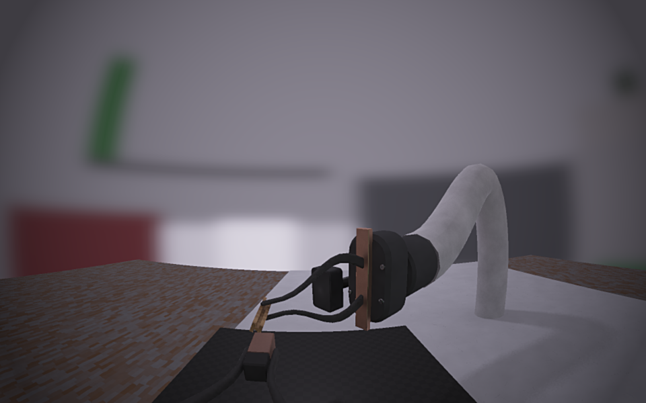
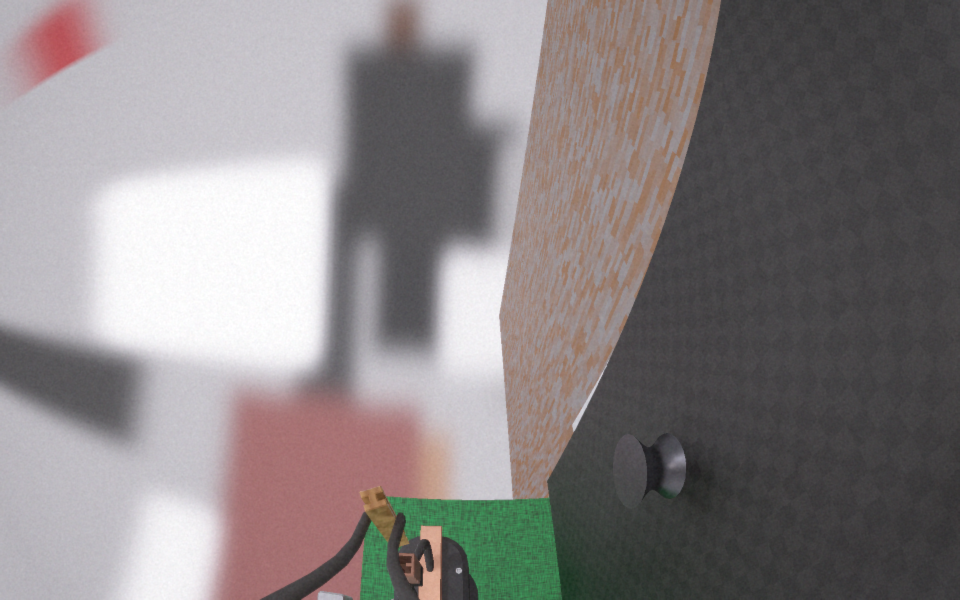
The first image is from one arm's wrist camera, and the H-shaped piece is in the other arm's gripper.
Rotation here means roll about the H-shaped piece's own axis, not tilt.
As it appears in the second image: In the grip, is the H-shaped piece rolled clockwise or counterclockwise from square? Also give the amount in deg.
Counterclockwise, 23°
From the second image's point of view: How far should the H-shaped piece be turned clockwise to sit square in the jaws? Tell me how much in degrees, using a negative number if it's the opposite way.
23
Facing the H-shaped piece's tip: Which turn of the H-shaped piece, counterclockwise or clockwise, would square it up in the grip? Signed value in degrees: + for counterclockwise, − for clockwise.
23
